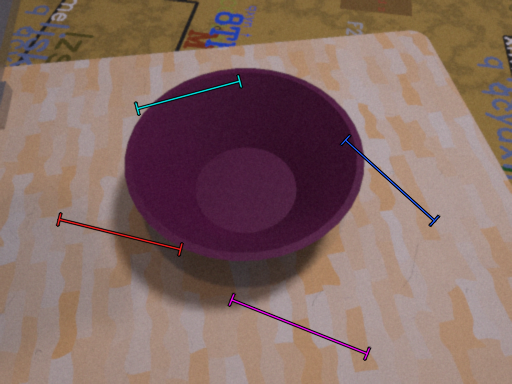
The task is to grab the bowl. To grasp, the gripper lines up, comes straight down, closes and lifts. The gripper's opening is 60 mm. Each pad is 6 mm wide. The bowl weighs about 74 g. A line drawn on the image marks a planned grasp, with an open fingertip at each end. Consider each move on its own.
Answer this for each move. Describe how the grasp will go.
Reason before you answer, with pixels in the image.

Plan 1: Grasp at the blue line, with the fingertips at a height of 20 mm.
Open fingertips: (345, 140) and (434, 220)
Way in: a finger hits the bowl at (346, 118).
Answer: A finger hits the bowl on the way in.

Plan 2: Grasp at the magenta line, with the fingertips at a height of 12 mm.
Open fingertips: (231, 299) and (367, 353)
Way in: clear.
Between the pads: nothing. They close 7 mm to the side of it.
Answer: The fingers miss it, and close on air.
